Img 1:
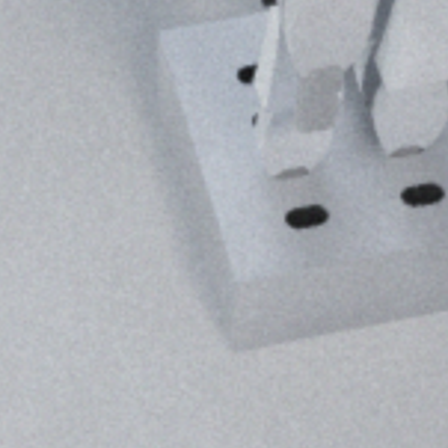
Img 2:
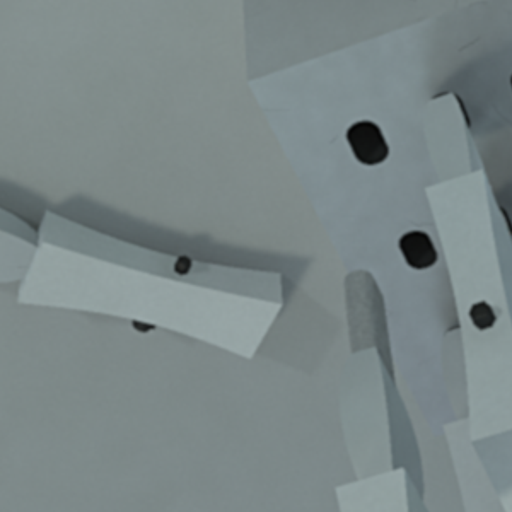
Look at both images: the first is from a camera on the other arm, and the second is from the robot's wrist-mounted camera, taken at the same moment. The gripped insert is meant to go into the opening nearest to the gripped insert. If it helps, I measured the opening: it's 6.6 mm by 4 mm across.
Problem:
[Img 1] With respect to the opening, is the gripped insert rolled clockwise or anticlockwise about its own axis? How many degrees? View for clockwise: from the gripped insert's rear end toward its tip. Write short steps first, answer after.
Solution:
Across its tip, its midline runs from [294, 127] to [335, 119]
Matched to the opening, that would run from [294, 127] to [335, 119]
So it's rolled about 0°
Final answer: 0 degrees
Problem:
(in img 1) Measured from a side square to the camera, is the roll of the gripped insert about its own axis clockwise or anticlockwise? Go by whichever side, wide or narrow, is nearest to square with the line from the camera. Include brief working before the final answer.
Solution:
Across its tip, its midline runs from [294, 127] to [335, 119]
Square to the camera, that would run from [293, 121] to [336, 125]
So it's rolled about 21° anticlockwise
Final answer: anticlockwise
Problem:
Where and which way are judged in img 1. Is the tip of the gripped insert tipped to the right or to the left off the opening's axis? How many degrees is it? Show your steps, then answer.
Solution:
Tip at [314, 123]
20 mm back along its center line: [328, 14]
If it were straight, that would be at [328, 14]
The difference has a component of 0.0 px to the left
At about 8.13 px/mm, that's 0.0 / 8.13 = 0.0 mm
Its rear end leans asin(0.0 / 20) = 0° that way
Final answer: 0 degrees
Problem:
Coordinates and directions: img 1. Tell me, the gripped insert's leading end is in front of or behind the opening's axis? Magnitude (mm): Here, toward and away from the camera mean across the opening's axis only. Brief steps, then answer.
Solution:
Img 1: tip at [314, 123], opening at [306, 217]
Img 2: tip at [363, 289], opening at [367, 143]
Let g be the gap along the axis, d the offset away from img 1's camera, and s the offset to the right in img 1
s ≈ -0.5 mm
In img 1 it looks 12.4 mm out along the axis: 0.62 g + 0.79 d = 12.4
In img 2 it looks -2.5 mm across the axis (right is positive): 0.99 d - 0.13 s = -2.5
Solving: g = 23.3 mm, d = -2.6 mm
Final answer: 2.6 mm in front
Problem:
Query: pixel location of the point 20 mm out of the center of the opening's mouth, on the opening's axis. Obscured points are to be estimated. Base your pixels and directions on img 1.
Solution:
[318, 126]
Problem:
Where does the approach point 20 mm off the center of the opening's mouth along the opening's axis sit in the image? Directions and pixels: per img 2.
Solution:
[385, 267]
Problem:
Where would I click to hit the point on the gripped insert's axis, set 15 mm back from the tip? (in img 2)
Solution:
[377, 403]
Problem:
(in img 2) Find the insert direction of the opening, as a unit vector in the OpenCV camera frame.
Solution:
[-0.11, -0.69, 0.72]
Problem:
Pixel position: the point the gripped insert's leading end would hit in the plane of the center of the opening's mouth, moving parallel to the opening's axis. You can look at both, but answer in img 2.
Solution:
[344, 140]
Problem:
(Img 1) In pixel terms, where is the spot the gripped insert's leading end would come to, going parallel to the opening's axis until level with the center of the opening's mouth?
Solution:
[301, 230]
